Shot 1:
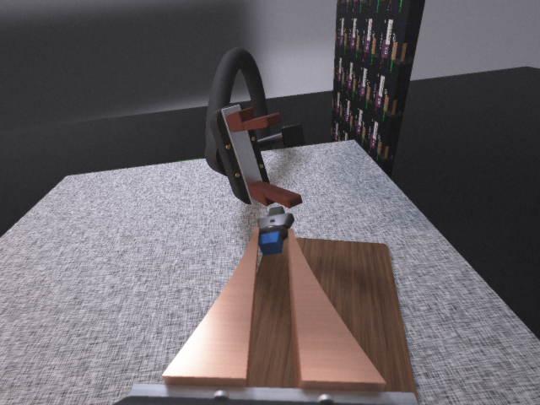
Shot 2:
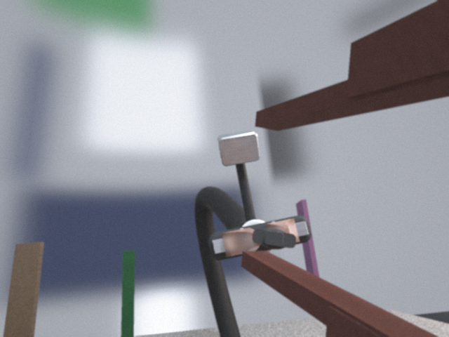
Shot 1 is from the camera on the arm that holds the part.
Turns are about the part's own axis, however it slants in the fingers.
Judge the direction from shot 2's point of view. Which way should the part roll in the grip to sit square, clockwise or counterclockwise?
counterclockwise
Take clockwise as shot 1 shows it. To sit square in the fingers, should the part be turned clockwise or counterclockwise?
clockwise
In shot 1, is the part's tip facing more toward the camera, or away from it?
away
